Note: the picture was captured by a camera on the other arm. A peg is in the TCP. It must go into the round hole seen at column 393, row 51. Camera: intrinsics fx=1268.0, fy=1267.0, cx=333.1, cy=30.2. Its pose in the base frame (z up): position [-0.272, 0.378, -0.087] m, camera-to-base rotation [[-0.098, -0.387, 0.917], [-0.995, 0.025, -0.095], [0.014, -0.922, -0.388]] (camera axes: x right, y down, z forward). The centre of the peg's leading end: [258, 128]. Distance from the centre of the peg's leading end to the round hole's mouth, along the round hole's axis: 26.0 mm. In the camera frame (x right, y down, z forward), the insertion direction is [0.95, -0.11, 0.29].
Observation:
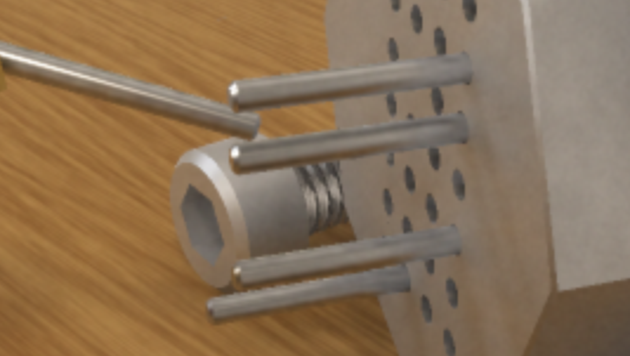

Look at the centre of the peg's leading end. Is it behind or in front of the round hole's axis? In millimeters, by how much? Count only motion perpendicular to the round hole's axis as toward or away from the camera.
in front, 9.3 mm
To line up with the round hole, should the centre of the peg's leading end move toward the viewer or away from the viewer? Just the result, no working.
away
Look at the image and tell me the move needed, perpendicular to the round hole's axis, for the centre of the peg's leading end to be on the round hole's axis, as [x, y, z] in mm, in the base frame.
[12.1, 2.7, 4.1]
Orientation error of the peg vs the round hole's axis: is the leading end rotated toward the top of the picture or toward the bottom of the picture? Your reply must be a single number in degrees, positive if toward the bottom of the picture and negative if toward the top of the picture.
+23
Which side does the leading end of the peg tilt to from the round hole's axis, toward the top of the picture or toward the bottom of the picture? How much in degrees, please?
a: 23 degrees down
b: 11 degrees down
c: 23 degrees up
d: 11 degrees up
a
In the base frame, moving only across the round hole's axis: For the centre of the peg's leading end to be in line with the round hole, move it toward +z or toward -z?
+z
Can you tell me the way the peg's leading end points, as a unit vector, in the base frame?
[-0.08, -0.95, -0.29]
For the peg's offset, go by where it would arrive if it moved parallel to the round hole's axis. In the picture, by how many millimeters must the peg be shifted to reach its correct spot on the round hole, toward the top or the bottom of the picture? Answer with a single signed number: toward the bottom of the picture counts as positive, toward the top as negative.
-9.2 mm
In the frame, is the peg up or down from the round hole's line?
It's down from the line in the frame.
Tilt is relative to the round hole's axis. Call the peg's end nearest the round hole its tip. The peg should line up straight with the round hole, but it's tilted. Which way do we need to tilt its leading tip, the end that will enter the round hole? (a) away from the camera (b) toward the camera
a
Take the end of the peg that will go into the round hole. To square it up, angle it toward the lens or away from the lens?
Away from the lens
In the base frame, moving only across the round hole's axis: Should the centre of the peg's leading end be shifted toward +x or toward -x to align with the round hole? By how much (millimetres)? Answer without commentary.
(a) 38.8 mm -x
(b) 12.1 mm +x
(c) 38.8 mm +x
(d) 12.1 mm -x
b
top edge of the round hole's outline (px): [391, 37]
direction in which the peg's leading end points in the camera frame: [0.95, 0.28, 0.14]
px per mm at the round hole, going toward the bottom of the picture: 6.1
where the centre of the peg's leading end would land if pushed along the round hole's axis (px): [420, 106]
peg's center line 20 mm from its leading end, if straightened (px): [124, 146]
